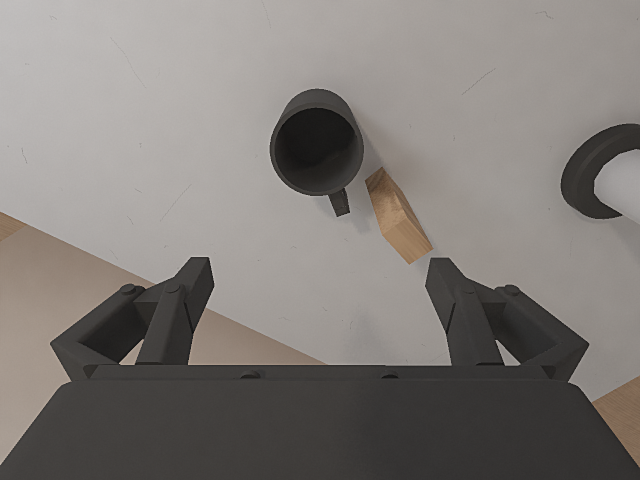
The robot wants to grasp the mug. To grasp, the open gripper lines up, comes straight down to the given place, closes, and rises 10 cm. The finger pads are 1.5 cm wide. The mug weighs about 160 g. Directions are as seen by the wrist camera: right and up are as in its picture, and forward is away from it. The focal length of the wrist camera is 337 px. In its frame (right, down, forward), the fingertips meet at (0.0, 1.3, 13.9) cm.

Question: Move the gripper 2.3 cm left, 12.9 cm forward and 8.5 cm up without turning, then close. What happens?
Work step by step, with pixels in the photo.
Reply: Open fingertips: (235, 150) and (347, 150)
Their height above the table: 5.3 cm
Way in: a finger hits the mug at (360, 148).
Answer: A finger hits the mug on the way in.

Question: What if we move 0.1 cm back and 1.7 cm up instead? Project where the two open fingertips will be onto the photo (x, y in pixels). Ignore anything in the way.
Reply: (211, 231) and (428, 231)

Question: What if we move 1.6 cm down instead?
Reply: (212, 310) and (427, 310)

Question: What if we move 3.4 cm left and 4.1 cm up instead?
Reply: (129, 172) and (344, 173)

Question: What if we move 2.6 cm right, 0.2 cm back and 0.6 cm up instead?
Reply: (273, 258) and (492, 259)
